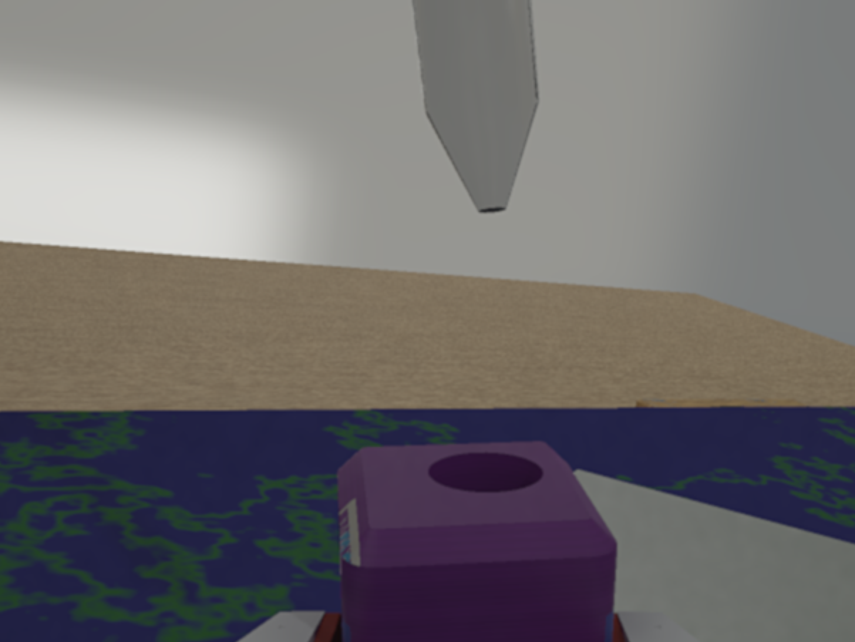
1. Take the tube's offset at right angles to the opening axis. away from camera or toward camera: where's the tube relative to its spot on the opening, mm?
away from camera, 2 mm
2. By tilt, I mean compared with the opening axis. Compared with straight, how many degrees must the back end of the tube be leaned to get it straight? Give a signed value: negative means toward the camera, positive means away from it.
+3.9°
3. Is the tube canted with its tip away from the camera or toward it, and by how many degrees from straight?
Tip away from the camera, 3.9°
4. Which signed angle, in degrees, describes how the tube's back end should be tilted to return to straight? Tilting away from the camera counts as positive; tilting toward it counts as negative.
+3.9°
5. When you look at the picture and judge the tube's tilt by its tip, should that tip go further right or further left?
The tip should go further left.
